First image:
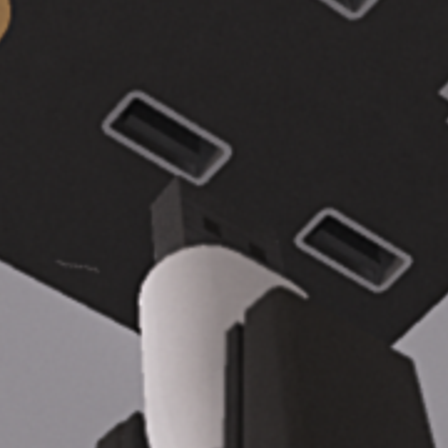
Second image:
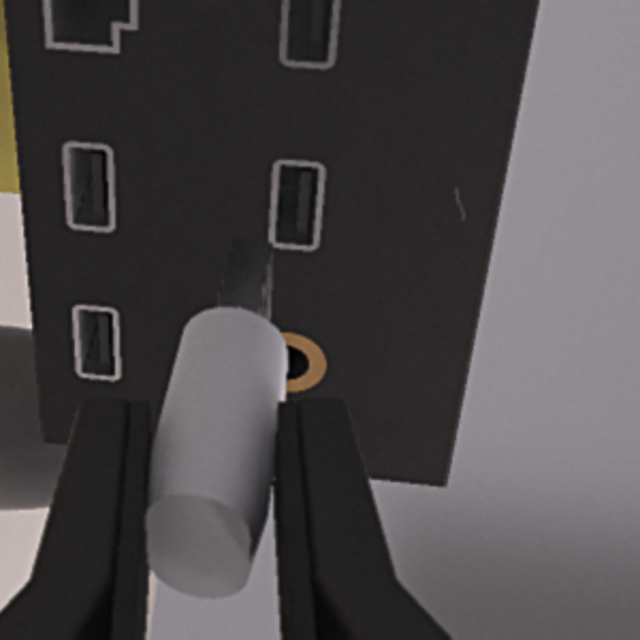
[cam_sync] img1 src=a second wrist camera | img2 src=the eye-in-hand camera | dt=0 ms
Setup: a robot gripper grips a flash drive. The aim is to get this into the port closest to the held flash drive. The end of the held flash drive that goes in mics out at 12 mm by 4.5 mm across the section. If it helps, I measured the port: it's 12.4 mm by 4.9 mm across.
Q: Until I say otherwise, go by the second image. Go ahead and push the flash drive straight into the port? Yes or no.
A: No. Tilt the flash drive's back end 4 degrees to the right, pivoting on its leading end. Shift the flash drive 4 mm to the right and 2 mm away from the viewer. Then guide it straight in.

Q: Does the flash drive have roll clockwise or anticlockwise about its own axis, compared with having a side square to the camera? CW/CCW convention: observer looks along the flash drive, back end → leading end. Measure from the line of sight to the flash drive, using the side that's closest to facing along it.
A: anticlockwise
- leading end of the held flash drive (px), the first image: [214, 217]
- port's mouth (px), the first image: [167, 138]
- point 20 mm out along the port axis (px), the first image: [173, 272]
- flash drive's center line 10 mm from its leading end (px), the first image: [225, 289]
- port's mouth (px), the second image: [296, 205]
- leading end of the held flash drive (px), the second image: [251, 280]
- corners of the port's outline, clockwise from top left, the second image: [279, 163], [319, 167], [313, 246], [274, 242]
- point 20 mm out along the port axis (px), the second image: [289, 324]
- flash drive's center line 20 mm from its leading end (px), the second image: [221, 429]
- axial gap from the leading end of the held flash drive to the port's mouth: 16 mm
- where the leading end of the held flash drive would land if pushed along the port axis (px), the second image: [261, 192]
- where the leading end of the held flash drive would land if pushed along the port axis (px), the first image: [205, 118]

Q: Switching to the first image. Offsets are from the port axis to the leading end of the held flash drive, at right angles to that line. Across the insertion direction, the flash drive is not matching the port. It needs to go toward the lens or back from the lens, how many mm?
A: Back from the lens, 2 mm.
